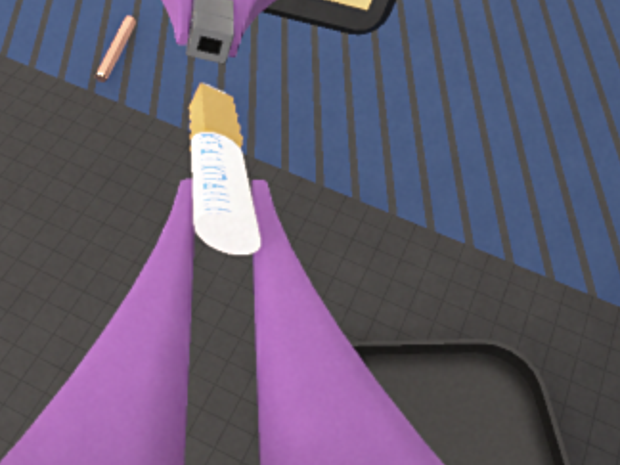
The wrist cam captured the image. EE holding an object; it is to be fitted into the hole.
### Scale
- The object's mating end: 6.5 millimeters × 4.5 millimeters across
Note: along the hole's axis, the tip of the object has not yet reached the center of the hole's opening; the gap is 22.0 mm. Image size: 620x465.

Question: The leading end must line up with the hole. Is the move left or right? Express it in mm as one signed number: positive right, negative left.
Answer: -0.6
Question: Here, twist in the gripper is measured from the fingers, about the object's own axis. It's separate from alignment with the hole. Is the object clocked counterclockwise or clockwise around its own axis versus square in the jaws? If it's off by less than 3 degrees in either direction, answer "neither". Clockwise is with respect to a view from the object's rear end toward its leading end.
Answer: Clockwise
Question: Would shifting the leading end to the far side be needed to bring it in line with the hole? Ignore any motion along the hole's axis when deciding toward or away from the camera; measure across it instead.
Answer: No
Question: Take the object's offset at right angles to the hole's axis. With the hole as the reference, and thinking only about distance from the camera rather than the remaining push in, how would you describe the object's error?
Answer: Further from the camera than the target
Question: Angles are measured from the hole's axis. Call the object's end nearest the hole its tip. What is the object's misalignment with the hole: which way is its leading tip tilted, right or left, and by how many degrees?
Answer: Left, 2.3 degrees
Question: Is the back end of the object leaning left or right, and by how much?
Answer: Right, 2.3°
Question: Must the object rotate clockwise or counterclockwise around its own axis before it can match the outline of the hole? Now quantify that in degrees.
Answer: Counterclockwise, 10.8 degrees
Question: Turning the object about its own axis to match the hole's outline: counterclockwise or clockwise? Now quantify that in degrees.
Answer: Counterclockwise, 10.8 degrees
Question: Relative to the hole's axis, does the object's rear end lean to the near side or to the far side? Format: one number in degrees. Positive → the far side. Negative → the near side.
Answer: -16.9
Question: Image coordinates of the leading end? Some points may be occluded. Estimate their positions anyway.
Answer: [210, 94]
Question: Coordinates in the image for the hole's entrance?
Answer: [209, 45]
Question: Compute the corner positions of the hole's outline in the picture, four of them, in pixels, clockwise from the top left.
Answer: [200, 35], [223, 40], [219, 55], [196, 50]
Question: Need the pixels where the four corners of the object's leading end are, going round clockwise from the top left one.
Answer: [203, 82], [224, 91], [217, 106], [196, 96]
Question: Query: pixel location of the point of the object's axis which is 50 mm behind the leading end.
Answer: [217, 153]
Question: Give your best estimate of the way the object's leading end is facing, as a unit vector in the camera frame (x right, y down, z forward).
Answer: [-0.03, -0.37, 0.93]
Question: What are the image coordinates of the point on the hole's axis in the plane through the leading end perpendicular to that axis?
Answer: [208, 84]
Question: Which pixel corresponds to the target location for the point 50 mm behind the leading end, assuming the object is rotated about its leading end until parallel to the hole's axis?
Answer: [206, 210]
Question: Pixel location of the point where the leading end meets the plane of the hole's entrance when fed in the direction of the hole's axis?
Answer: [211, 55]
